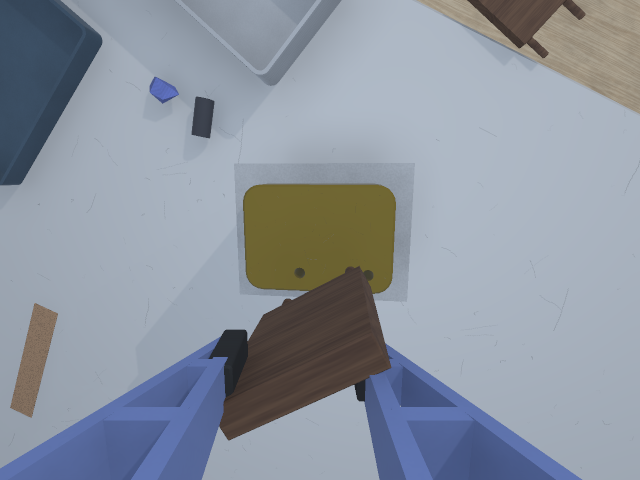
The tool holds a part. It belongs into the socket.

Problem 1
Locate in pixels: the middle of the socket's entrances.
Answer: [333, 274]
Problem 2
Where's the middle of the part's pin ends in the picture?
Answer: [318, 287]
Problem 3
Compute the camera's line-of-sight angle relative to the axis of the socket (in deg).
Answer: 17
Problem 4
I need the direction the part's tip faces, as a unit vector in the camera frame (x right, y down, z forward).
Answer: [0.09, -0.18, 0.98]
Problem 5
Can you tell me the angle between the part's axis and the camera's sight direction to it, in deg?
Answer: 18
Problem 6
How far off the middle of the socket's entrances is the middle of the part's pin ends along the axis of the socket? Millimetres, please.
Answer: 7.1 mm
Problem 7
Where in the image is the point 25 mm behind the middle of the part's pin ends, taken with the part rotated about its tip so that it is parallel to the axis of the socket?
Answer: [310, 311]
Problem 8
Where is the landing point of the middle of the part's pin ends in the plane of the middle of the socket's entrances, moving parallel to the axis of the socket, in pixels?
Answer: [320, 281]
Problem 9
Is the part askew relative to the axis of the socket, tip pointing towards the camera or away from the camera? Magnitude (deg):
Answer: 1 deg away
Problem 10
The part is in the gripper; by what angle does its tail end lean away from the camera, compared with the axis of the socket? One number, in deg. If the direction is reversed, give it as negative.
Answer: -1
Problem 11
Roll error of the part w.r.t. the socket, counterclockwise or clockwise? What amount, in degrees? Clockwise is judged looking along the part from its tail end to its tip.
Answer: 29 deg counterclockwise
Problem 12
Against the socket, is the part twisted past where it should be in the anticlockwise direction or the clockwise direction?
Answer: anticlockwise
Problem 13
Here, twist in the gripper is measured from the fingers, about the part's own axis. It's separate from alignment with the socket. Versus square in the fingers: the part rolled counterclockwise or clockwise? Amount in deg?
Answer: 29 deg counterclockwise
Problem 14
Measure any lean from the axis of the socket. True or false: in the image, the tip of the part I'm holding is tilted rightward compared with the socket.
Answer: False
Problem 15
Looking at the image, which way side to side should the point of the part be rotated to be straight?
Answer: Right
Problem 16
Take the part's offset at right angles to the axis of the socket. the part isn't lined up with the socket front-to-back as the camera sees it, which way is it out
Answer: back, away from the camera
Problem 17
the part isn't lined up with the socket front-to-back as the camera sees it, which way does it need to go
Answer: forward, toward the camera
